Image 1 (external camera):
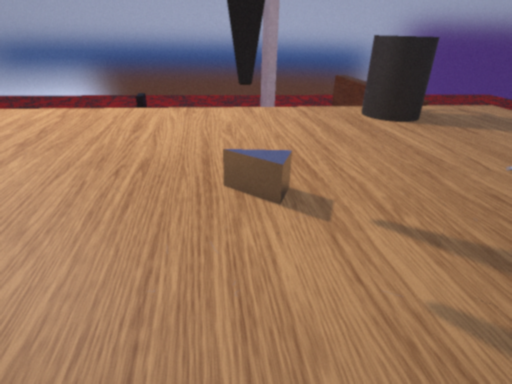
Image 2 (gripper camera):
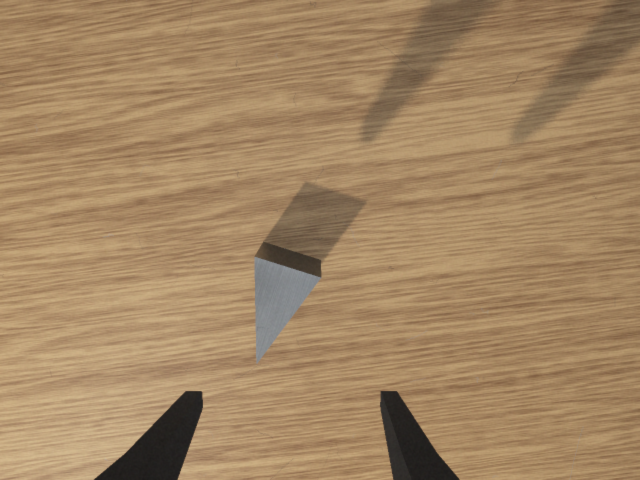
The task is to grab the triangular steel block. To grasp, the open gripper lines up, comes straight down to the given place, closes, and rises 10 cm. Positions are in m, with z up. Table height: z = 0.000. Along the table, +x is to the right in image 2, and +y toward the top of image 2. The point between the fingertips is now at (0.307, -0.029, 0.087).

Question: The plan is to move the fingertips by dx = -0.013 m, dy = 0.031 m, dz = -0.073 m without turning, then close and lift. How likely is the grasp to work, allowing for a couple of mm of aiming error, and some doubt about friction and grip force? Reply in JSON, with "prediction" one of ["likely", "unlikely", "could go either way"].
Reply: {"prediction": "could go either way"}

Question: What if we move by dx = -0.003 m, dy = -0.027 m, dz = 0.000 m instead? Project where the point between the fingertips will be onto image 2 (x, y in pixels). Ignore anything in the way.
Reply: (283, 467)

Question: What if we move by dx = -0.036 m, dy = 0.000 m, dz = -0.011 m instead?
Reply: (196, 381)
